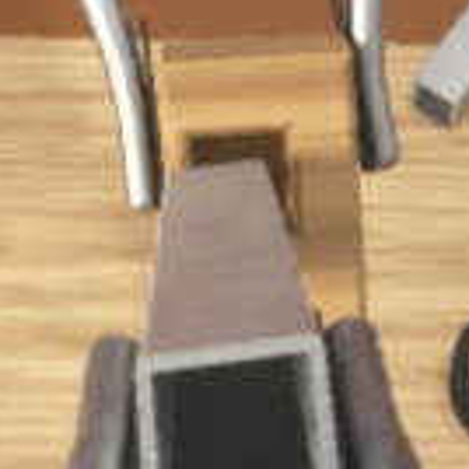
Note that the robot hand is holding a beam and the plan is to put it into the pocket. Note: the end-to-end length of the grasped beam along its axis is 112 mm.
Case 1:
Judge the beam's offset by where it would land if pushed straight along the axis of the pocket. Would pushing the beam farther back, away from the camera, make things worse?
Yes
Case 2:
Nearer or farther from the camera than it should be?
farther
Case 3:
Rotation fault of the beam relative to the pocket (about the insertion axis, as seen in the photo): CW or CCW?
CCW
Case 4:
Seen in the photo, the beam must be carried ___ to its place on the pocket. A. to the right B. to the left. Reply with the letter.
A
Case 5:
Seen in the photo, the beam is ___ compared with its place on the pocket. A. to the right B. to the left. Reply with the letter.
B
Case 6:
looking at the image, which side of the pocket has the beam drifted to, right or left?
left
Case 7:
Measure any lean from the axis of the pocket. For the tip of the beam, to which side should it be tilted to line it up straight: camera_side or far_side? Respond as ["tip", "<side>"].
["tip", "camera_side"]
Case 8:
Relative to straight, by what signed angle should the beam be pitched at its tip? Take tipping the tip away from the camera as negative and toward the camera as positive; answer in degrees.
+8.1°
